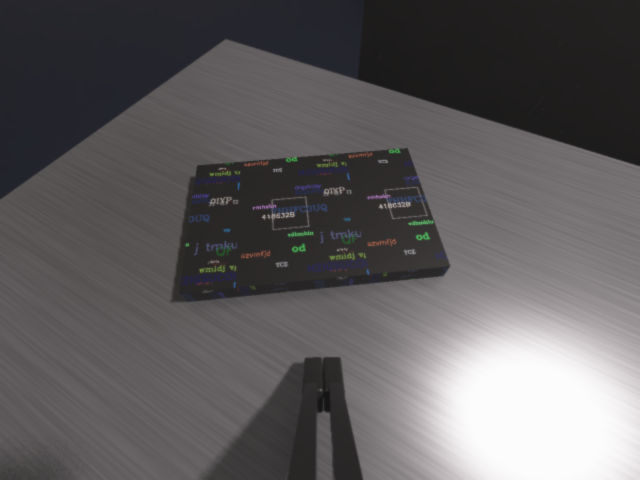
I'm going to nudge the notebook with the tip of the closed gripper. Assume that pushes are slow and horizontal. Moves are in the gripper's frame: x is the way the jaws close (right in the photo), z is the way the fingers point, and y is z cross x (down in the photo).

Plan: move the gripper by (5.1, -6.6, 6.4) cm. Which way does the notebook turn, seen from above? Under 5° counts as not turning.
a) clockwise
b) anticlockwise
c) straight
b

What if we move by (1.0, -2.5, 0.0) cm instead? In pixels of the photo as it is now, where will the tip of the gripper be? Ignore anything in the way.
(344, 313)

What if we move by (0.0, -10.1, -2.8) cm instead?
(317, 119)
